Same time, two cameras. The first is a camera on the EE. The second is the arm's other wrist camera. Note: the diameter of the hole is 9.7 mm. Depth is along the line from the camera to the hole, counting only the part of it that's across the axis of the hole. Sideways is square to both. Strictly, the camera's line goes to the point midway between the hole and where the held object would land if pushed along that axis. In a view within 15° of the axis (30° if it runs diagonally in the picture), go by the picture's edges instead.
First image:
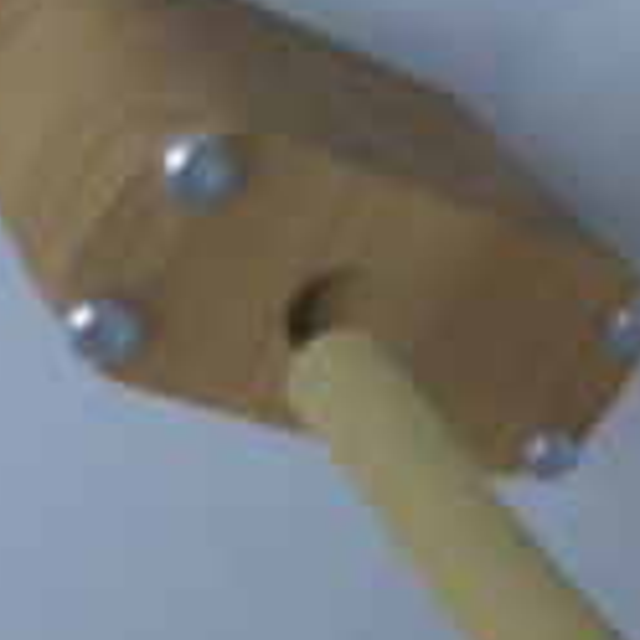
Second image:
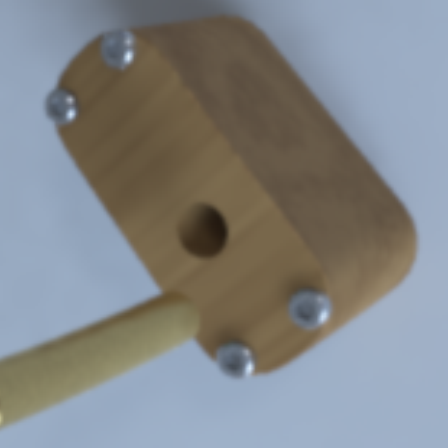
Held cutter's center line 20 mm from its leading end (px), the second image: (95, 354)
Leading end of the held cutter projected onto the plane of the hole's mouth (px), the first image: (250, 260)
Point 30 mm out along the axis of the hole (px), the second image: (82, 276)
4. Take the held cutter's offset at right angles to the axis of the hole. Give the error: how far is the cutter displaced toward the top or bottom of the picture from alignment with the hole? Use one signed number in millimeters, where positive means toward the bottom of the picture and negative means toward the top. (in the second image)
+11.1 mm
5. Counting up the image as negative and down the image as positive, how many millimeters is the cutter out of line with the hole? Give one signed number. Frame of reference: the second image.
+11.1 mm
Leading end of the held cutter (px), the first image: (330, 365)
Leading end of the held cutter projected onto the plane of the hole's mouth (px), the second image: (231, 289)
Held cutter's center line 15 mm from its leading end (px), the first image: (421, 487)
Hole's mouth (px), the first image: (334, 311)
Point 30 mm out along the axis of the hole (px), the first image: (516, 526)
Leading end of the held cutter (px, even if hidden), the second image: (177, 316)
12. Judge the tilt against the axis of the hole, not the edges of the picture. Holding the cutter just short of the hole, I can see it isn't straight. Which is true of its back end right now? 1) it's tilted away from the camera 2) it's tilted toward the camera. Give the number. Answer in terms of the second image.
2
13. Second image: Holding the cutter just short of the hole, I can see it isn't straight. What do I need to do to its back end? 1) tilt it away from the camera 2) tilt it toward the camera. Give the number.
1
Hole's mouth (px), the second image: (202, 230)
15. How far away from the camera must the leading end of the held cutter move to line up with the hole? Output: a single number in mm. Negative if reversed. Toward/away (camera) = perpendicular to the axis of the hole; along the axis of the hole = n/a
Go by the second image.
0.2
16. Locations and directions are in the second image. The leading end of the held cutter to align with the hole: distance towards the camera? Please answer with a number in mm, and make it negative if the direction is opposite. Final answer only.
-0.2
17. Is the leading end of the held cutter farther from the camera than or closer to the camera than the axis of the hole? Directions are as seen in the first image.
Closer
